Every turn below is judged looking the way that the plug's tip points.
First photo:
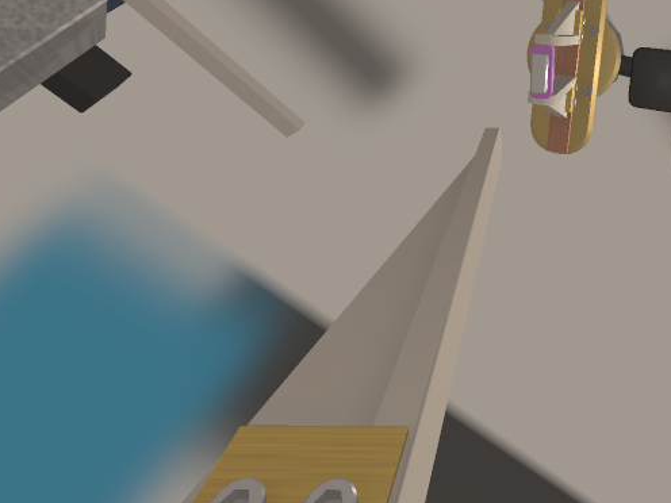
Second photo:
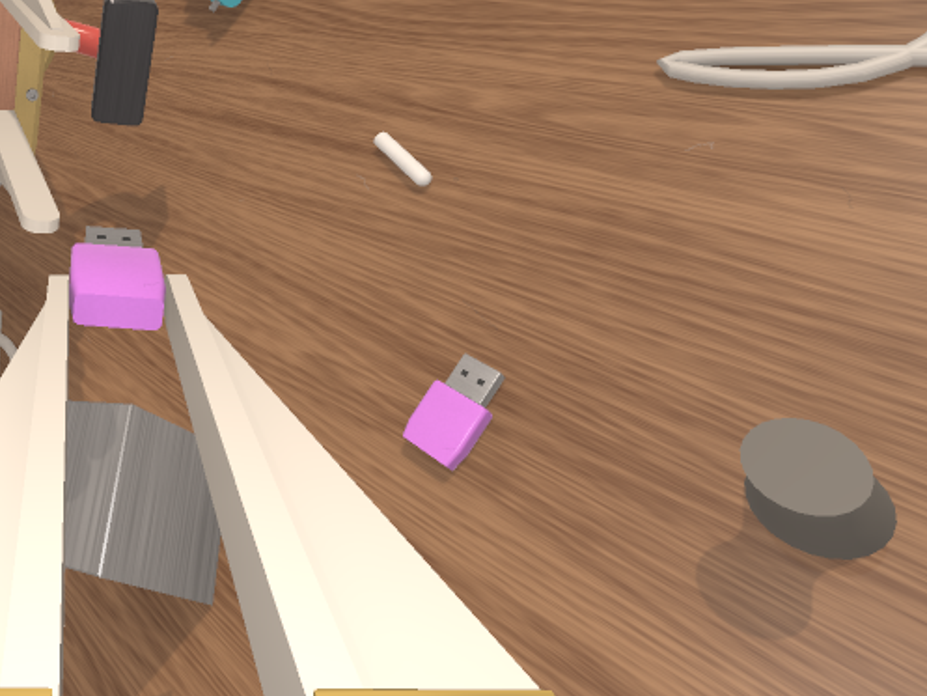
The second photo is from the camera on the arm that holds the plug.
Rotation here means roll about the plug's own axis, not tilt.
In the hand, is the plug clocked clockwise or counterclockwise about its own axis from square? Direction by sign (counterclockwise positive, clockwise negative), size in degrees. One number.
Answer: -4.5
